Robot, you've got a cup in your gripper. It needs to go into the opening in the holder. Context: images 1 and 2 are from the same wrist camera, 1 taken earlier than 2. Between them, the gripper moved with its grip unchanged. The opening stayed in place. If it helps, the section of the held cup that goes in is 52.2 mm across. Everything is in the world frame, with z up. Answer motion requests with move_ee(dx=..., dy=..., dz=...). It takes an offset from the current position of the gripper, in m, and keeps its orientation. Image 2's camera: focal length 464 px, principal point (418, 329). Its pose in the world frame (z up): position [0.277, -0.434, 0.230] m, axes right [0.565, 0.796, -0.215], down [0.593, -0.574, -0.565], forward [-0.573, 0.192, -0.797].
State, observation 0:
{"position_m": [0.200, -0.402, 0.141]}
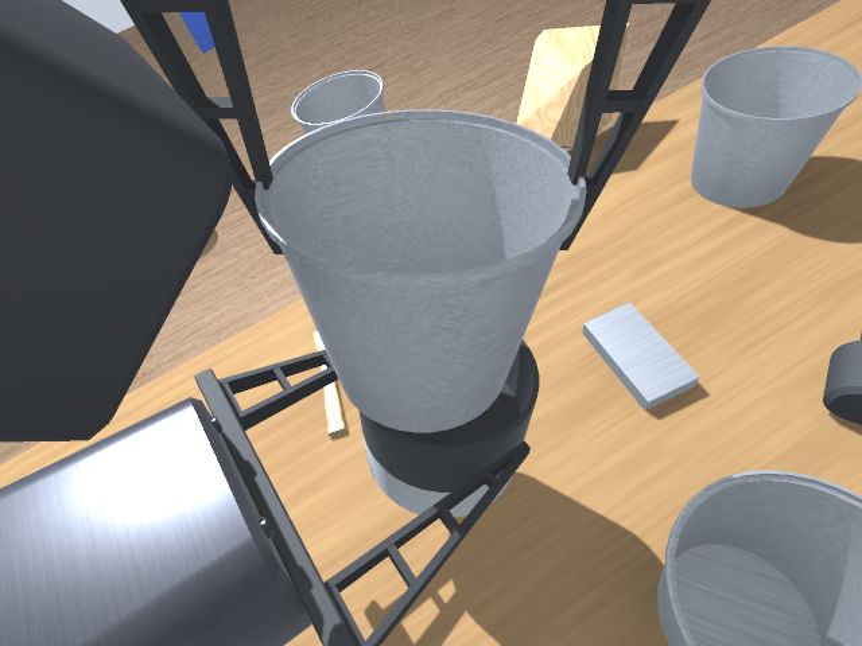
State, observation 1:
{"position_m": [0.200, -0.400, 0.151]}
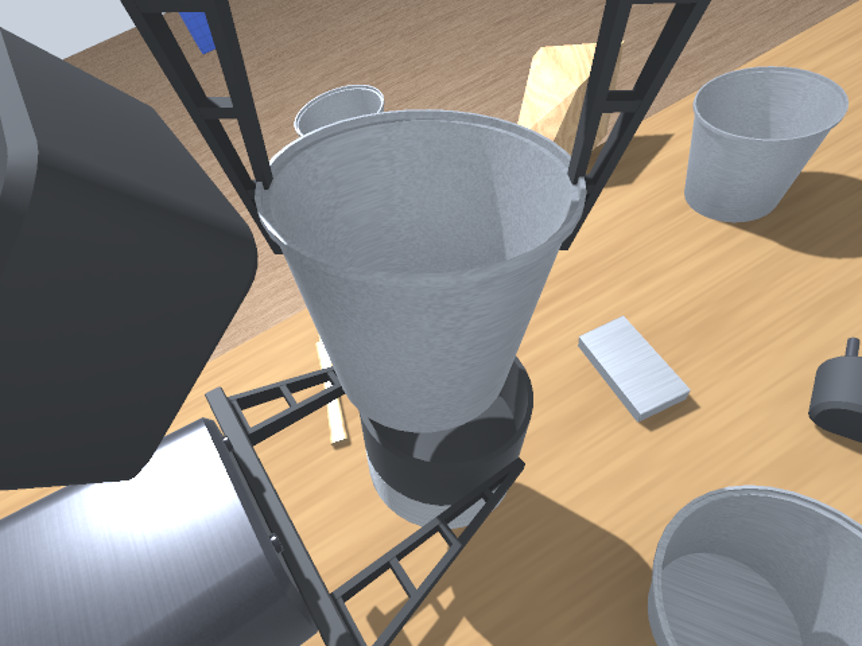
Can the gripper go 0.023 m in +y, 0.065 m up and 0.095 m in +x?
move_ee(dx=0.095, dy=0.023, dz=0.065)
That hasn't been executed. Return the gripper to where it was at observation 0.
move_ee(dx=0.000, dy=-0.002, dz=-0.010)
